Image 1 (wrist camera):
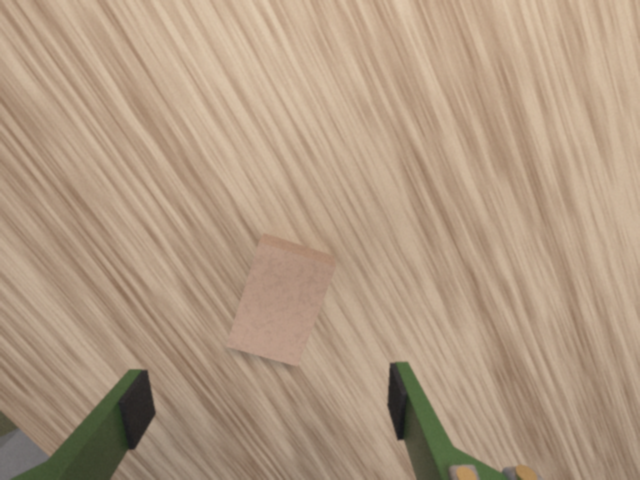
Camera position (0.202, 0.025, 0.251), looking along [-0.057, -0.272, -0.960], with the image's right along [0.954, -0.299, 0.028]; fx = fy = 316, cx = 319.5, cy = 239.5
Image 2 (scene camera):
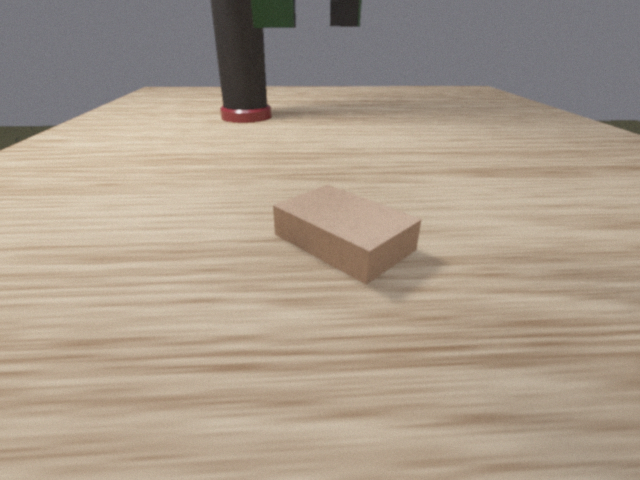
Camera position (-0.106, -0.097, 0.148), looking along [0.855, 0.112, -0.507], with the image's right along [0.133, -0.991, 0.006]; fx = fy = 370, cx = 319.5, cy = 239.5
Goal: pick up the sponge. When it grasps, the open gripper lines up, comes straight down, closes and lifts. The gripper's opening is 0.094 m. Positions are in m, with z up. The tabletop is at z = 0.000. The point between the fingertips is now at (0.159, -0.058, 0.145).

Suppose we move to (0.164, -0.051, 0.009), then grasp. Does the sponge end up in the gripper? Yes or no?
Yes

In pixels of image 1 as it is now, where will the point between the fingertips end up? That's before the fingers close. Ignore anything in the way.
(294, 256)

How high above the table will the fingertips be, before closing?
0.009 m

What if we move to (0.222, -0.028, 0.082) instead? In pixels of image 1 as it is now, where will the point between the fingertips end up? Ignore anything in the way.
(373, 231)

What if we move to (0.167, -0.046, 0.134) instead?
(282, 340)

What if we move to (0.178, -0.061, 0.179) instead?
(321, 459)
